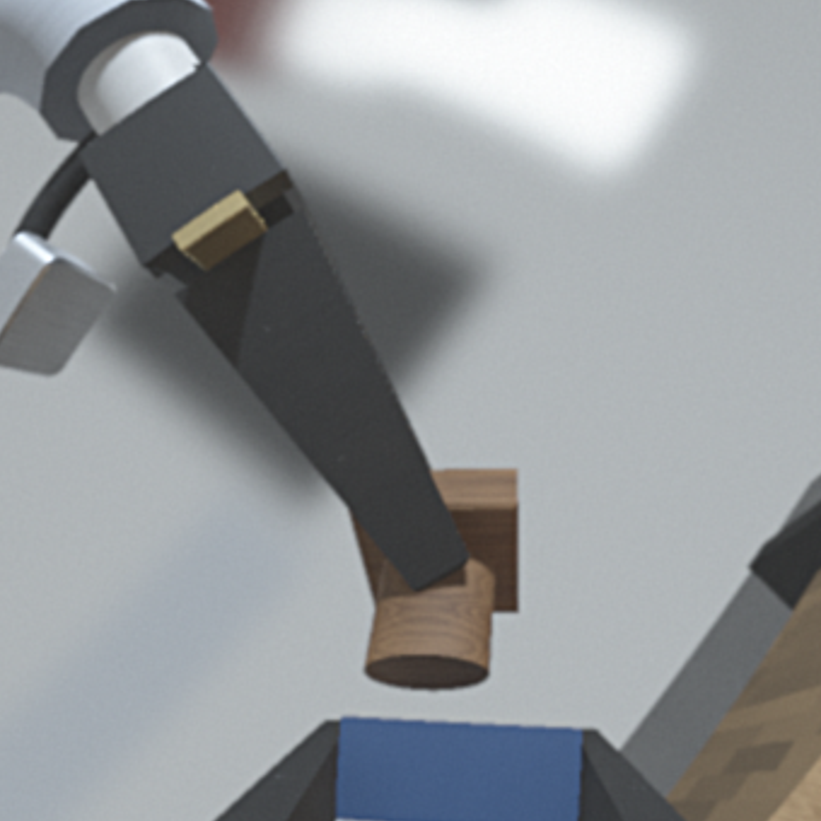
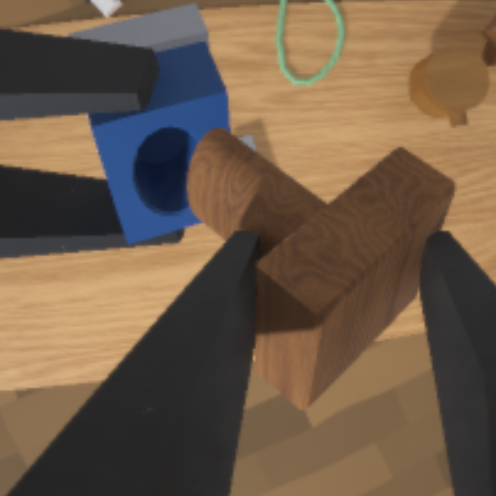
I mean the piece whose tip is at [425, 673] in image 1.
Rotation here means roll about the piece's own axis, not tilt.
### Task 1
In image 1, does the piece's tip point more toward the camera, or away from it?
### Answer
toward

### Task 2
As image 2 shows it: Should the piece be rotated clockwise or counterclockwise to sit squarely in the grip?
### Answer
counterclockwise

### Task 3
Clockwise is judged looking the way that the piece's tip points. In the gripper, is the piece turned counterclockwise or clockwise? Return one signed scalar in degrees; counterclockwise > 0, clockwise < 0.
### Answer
-10

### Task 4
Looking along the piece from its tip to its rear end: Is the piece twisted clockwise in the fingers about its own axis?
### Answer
no
